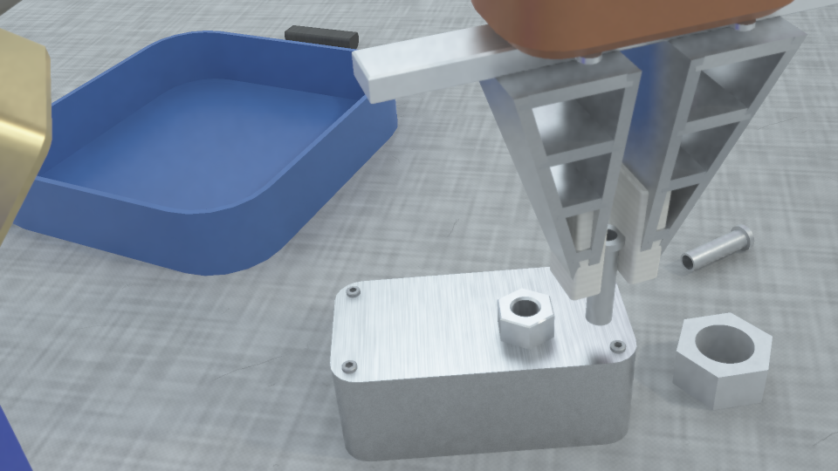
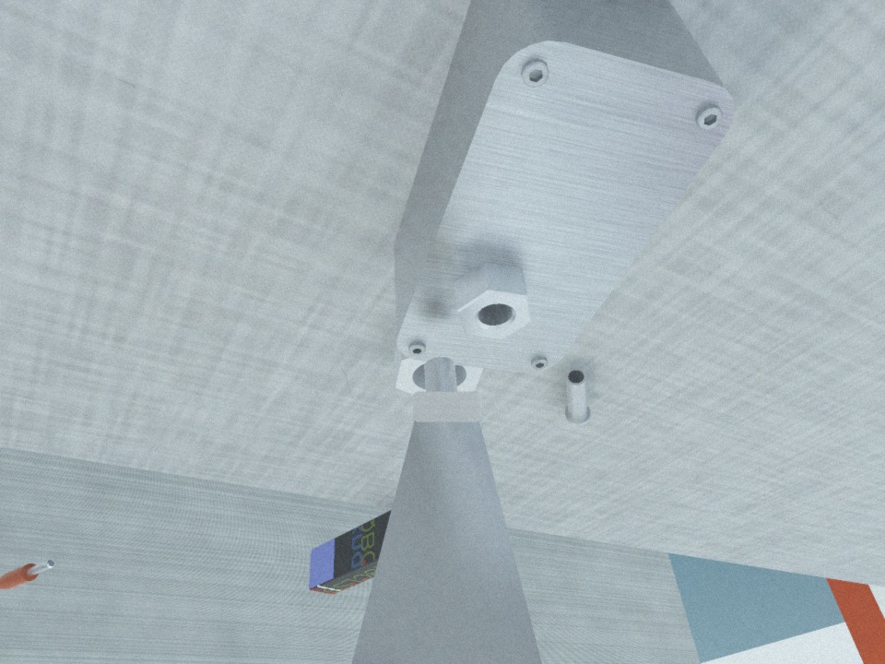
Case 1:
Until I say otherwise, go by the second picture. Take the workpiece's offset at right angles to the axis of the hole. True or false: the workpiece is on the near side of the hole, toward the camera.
False
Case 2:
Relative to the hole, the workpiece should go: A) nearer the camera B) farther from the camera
A
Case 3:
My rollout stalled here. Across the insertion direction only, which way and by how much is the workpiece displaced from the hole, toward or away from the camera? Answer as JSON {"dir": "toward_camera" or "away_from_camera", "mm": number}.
{"dir": "away_from_camera", "mm": 14.7}
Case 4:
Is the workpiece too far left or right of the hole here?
left
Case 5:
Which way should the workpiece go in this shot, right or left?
It should go right.
